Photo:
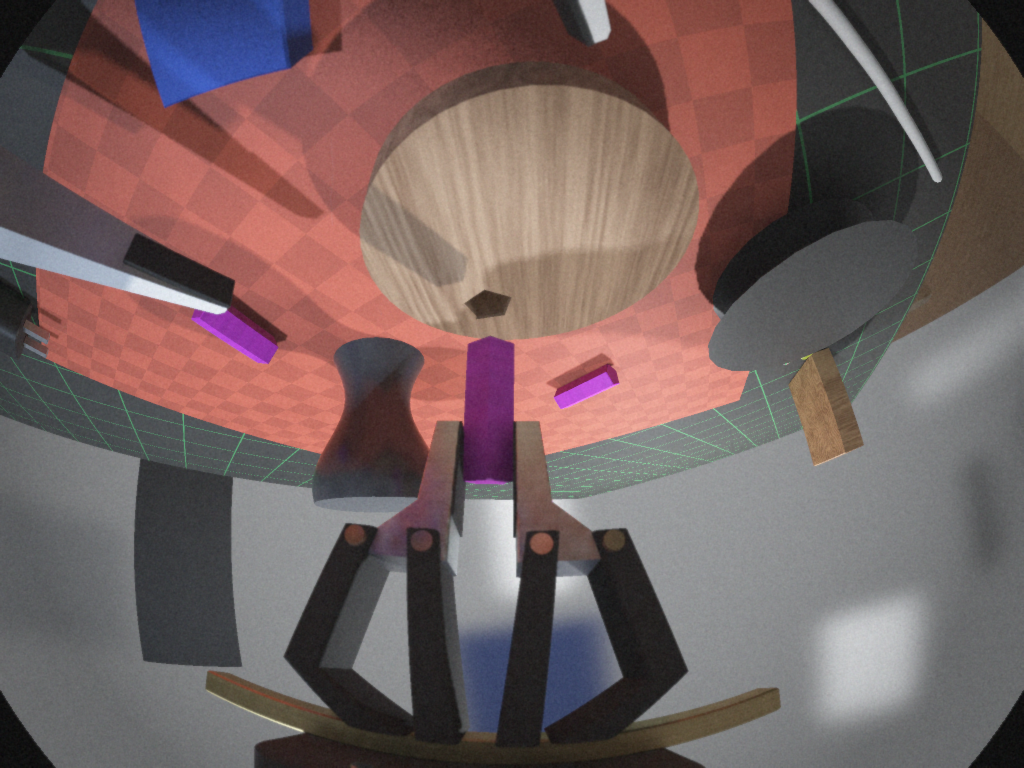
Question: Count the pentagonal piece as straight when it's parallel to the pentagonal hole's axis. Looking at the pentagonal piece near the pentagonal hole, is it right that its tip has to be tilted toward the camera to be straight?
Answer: No

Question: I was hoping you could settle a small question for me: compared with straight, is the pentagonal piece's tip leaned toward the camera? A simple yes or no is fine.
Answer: Yes

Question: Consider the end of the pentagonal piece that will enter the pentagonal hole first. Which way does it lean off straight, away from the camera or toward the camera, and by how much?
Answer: Toward the camera, 4°

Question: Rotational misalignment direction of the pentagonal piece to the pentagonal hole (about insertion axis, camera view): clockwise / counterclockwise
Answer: clockwise

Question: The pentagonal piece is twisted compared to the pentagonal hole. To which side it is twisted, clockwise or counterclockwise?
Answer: Clockwise

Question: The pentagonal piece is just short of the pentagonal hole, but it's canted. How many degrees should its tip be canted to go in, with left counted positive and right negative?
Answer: +7°

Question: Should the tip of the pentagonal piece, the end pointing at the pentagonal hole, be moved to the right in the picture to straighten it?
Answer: No

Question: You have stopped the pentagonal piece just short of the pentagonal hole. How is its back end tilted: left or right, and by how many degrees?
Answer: Left, 7°
